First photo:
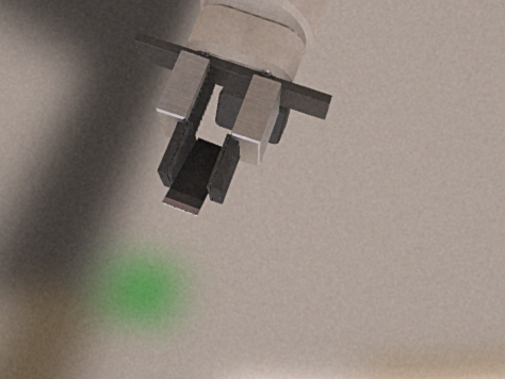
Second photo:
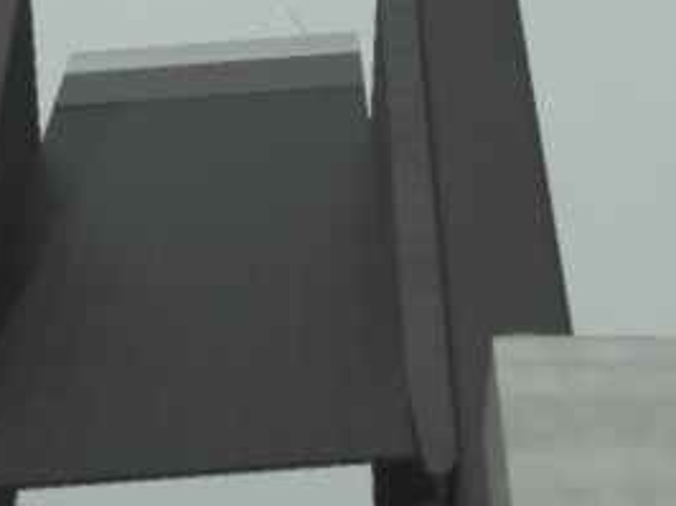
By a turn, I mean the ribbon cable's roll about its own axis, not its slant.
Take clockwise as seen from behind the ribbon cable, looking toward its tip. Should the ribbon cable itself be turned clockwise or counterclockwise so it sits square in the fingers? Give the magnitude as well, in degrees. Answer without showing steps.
Clockwise, 5°
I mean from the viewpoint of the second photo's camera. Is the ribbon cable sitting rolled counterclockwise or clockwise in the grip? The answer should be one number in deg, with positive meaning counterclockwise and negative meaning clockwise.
5
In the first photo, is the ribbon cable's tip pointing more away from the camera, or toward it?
Toward
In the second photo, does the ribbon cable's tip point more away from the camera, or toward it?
Away
